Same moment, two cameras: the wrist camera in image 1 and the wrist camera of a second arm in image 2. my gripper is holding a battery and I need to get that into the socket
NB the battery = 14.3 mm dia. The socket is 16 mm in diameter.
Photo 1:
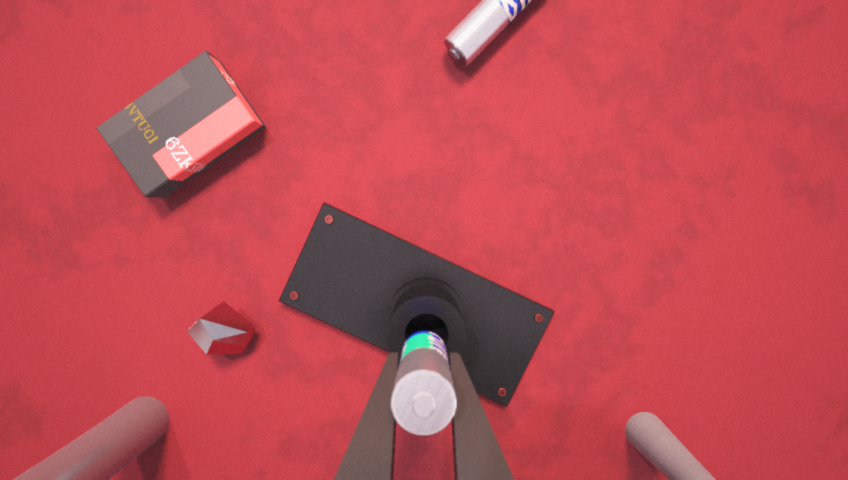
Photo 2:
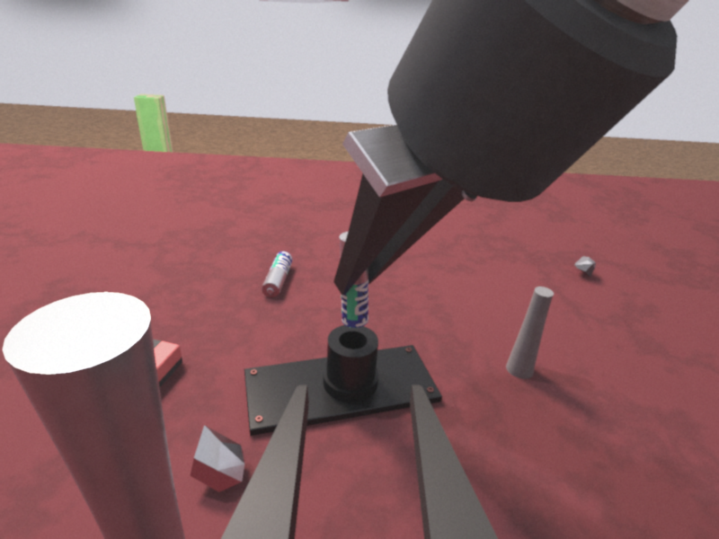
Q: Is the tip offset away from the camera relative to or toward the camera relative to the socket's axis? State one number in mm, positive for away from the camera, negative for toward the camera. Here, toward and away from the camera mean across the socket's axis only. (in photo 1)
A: 1.6
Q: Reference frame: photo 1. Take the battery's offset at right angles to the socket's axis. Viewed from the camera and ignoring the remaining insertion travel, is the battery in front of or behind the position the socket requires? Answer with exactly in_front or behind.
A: behind
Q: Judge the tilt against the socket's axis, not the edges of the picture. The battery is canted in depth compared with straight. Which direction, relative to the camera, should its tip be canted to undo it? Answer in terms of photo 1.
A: Toward the camera
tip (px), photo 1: (424, 352)
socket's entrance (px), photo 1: (426, 335)
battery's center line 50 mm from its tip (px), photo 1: (423, 403)
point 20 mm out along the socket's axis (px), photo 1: (426, 352)
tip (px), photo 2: (355, 320)
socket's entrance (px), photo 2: (353, 339)
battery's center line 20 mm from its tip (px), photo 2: (354, 288)
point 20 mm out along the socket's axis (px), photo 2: (354, 311)
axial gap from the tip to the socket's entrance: 14.8 mm
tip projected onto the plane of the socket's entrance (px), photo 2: (353, 341)
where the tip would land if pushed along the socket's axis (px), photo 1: (424, 339)
